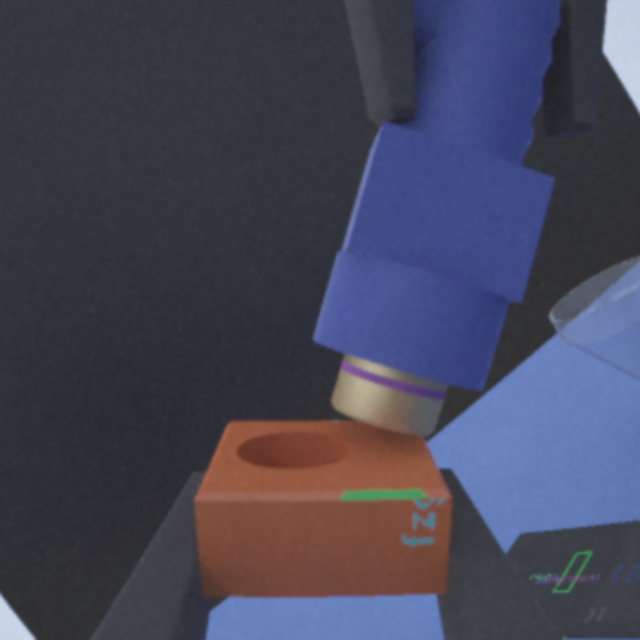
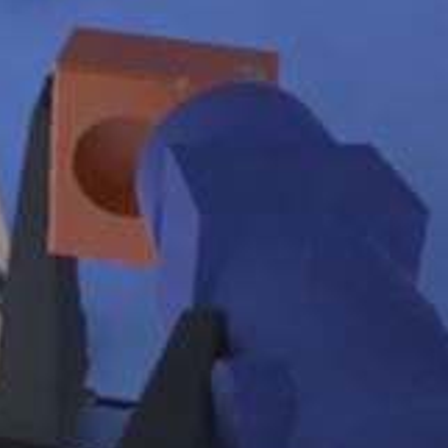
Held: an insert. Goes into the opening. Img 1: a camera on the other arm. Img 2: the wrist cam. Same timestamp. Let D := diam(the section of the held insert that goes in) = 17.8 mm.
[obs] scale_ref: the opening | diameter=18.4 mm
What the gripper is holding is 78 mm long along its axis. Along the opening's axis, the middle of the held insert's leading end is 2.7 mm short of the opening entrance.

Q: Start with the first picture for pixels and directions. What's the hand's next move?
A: Swing the insert's rear end 17° to the left and 6° toward the viewer, pivoting on its tip. Move the insert 14.2 mm to the left and 7.2 mm toward the viewer. Then guide it straight in.
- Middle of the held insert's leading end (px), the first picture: (381, 419)
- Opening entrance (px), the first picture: (294, 449)
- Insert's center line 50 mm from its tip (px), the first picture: (463, 133)
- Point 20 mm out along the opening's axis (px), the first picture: (291, 323)
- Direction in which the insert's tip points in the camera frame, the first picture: [-0.27, 0.95, 0.12]
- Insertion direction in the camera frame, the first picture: [0.01, 0.97, 0.23]
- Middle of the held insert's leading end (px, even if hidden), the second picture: (220, 150)
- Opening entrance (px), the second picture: (128, 168)
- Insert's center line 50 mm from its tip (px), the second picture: (321, 323)
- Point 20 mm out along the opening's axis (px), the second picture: (107, 235)
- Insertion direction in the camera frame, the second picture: [-0.03, -0.44, 0.90]
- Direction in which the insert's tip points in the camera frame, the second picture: [-0.33, -0.37, 0.87]
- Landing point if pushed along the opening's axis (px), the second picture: (222, 141)
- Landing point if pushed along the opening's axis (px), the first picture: (381, 434)

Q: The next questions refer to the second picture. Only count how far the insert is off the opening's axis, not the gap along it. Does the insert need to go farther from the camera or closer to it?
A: Farther from the camera, by 8.6 mm.

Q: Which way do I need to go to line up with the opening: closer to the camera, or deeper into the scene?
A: Deeper into the scene.
